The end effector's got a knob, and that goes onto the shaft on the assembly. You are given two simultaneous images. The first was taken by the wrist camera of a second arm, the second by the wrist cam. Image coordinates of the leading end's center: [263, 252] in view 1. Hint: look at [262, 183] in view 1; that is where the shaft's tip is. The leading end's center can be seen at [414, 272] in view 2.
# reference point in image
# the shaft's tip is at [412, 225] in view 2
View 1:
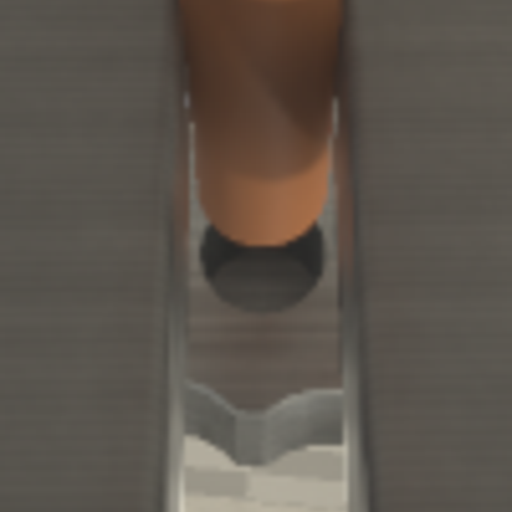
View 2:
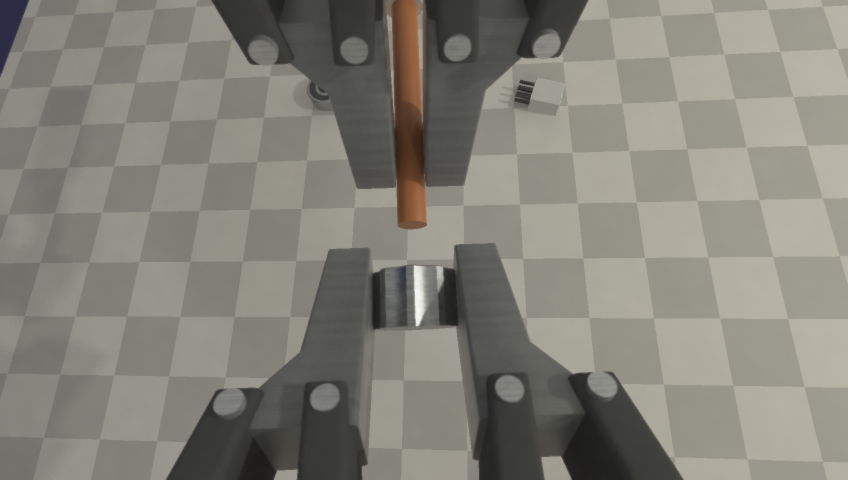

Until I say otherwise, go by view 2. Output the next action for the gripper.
It's lined up and straight, so slide it straight on.
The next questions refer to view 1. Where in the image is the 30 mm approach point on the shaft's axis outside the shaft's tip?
[263, 336]
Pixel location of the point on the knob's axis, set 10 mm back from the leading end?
[263, 300]
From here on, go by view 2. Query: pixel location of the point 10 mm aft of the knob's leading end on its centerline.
[415, 314]
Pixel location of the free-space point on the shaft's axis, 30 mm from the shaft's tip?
[416, 351]
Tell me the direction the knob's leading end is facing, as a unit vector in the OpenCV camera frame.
[-0.04, -0.97, 0.25]
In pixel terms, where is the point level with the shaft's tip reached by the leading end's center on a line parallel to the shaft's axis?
[412, 225]
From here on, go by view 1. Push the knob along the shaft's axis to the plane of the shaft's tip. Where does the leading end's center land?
[262, 184]
